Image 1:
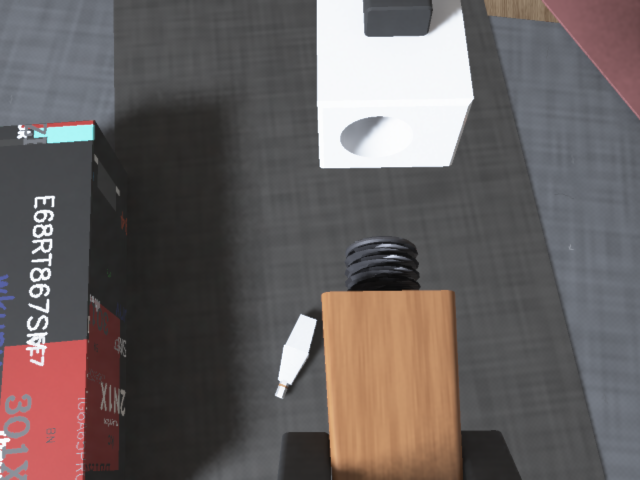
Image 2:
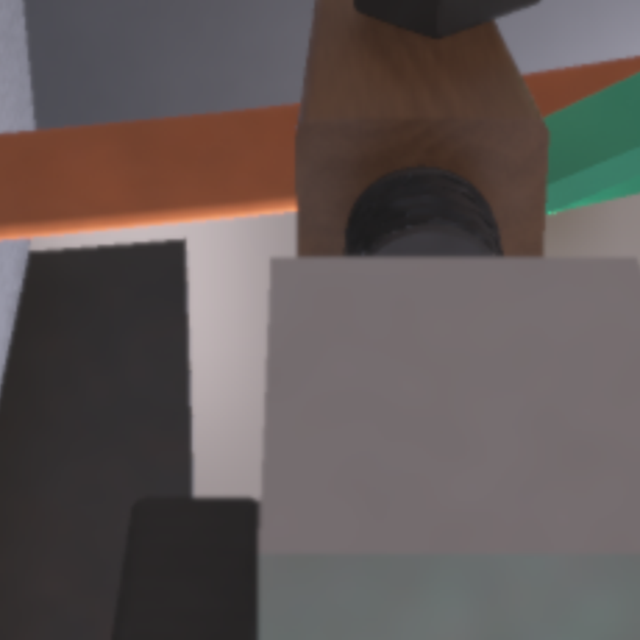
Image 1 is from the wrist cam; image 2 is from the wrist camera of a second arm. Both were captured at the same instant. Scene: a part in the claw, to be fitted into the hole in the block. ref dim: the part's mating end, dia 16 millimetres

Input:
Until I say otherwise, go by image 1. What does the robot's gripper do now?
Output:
It's lined up and straight, so push it straight in.
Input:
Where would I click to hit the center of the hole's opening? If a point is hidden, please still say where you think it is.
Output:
(376, 137)
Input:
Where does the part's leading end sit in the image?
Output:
(380, 249)
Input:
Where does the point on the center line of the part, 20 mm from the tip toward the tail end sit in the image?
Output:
(385, 340)
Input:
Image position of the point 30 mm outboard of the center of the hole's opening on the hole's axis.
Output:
(382, 255)
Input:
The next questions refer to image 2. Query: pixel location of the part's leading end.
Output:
(429, 300)
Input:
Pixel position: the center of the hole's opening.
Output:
(453, 479)
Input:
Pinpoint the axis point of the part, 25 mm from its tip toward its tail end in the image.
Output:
(413, 185)
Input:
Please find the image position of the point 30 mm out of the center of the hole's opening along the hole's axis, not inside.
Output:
(428, 291)
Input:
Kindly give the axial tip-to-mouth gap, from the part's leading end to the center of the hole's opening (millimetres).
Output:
28.8 mm
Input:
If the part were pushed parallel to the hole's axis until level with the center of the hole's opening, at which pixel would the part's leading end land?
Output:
(453, 482)
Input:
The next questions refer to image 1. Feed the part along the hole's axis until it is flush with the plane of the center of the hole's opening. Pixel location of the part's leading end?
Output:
(375, 137)
